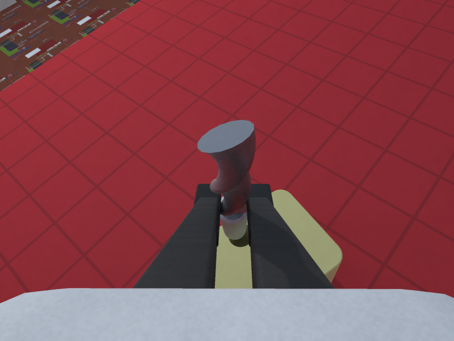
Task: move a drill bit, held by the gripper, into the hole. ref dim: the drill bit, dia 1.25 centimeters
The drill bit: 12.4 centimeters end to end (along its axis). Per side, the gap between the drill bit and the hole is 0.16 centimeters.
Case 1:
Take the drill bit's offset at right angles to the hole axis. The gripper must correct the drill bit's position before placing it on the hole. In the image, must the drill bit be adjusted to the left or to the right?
To the right

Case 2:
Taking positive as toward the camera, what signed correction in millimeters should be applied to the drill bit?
-6 mm

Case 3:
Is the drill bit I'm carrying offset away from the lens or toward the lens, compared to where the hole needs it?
It's offset toward the lens.

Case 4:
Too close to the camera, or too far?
Too close.

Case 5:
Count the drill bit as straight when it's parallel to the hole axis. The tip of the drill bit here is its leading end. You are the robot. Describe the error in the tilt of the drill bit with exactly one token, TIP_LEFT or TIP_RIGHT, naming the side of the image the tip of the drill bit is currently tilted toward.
TIP_LEFT

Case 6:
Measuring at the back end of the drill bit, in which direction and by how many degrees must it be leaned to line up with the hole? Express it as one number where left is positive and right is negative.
+1.7°

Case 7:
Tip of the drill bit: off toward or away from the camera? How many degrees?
Away, 16.2°

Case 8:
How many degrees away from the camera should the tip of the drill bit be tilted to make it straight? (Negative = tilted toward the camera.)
-16.2°

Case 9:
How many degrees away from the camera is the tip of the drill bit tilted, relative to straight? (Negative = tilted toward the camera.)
16.2°
